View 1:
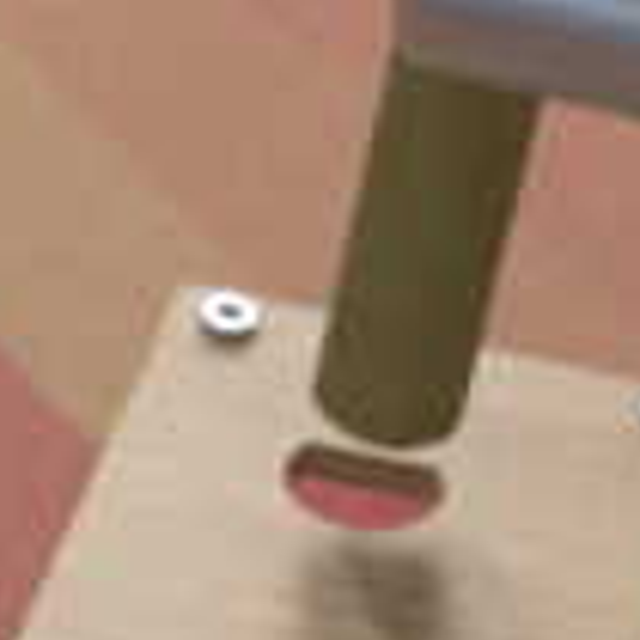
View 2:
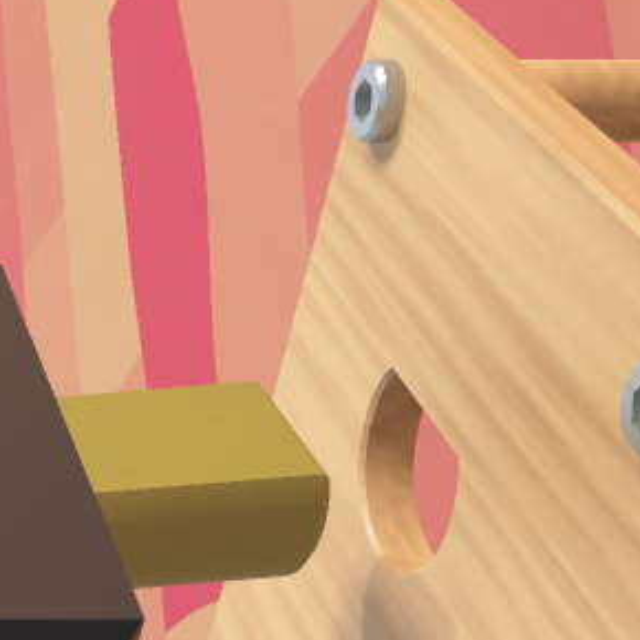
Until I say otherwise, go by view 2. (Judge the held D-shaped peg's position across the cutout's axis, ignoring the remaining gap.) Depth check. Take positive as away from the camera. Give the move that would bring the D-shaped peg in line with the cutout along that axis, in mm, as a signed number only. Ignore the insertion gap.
+0.8
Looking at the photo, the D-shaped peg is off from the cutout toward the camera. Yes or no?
Yes
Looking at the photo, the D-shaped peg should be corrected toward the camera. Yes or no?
No
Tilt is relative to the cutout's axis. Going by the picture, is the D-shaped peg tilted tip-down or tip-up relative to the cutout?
tip-up
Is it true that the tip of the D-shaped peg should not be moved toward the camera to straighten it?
No
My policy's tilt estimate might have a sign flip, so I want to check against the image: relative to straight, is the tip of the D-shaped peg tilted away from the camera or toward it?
The tip is tilted away from the camera.
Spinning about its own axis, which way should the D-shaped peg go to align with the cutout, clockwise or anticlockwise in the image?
It should go anticlockwise.
